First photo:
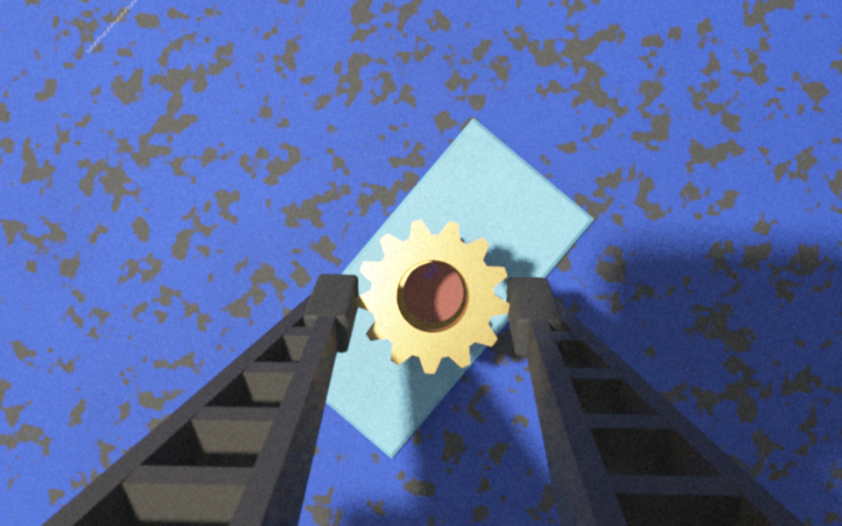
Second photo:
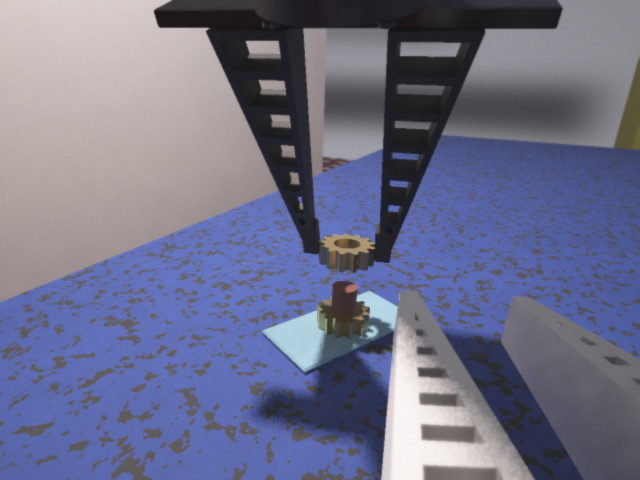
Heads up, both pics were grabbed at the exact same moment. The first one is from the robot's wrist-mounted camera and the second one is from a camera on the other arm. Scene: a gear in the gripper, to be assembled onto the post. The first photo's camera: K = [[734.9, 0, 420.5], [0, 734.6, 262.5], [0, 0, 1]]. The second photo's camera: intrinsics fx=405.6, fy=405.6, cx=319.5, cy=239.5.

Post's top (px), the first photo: (432, 292)
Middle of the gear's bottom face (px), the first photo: (432, 294)
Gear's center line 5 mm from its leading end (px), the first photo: (432, 295)
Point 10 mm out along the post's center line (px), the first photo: (432, 293)
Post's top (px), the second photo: (344, 286)
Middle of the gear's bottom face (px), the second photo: (346, 260)
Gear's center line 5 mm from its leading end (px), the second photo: (346, 251)
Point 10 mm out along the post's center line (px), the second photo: (345, 269)
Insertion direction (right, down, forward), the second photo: [-0.03, 0.93, 0.36]
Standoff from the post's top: 15.0 mm
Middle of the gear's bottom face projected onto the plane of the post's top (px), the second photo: (344, 286)
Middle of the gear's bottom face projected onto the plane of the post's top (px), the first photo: (432, 292)
